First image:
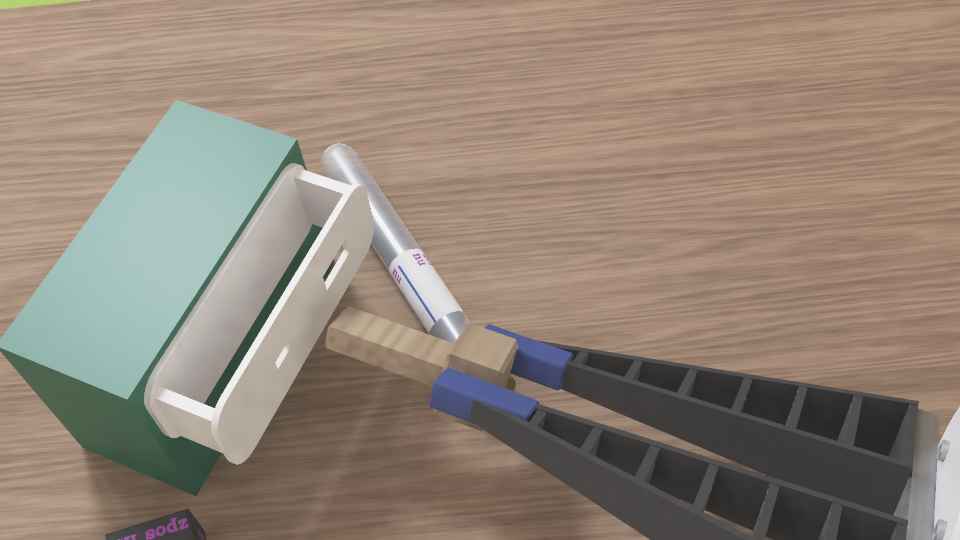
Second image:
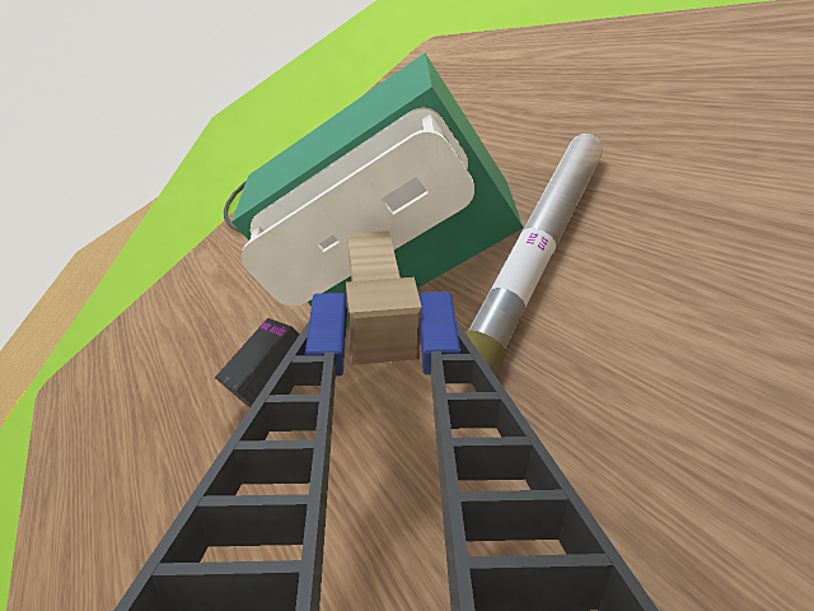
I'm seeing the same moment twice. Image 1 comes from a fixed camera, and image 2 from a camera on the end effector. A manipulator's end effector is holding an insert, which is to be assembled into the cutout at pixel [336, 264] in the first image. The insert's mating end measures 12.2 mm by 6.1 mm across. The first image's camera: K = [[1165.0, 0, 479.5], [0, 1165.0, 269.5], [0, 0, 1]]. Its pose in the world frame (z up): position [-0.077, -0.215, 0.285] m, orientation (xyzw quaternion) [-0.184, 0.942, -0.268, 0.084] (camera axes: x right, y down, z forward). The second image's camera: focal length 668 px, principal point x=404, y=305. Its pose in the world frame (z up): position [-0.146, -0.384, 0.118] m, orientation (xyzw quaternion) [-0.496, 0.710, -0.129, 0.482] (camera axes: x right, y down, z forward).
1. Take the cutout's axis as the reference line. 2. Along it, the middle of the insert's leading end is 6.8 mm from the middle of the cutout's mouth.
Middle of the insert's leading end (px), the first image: x=334, y=325
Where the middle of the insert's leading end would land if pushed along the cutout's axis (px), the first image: x=310, y=316
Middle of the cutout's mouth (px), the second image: x=404, y=195
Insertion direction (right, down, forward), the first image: [-0.91, -0.31, 0.26]
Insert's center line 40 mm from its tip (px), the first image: x=487, y=380
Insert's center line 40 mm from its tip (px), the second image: x=384, y=328
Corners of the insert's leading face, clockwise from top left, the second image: x=349, y=234, x=386, y=231, x=386, y=244, x=350, y=246

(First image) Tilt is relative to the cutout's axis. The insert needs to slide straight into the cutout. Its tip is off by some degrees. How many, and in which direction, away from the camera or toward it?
7 degrees, toward the camera.
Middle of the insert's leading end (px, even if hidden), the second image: x=368, y=239

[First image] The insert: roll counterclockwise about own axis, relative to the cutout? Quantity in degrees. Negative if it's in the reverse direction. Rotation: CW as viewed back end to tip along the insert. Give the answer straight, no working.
-35

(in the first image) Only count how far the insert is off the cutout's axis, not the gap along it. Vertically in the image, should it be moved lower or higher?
Higher

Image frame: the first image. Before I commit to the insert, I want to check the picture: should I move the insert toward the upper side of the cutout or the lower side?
Move it toward the upper side in the picture.
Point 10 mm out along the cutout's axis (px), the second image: x=405, y=212
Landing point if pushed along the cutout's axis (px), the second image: x=368, y=227
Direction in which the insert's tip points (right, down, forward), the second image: [-0.14, -0.63, 0.77]

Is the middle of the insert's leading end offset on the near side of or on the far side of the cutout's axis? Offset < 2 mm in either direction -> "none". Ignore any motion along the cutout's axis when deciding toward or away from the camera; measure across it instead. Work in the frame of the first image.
Near side

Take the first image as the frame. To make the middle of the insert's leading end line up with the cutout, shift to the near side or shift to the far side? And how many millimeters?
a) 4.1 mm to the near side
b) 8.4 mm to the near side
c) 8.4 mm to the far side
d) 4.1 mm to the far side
d
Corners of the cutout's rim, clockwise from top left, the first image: x=345, y=237, x=349, y=251, x=327, y=290, x=322, y=277
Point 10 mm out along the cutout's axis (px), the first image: x=371, y=276

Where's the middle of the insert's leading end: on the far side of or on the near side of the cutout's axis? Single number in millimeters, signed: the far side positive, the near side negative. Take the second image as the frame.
+10.4

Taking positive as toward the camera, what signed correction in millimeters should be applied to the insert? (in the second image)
+10.4 mm
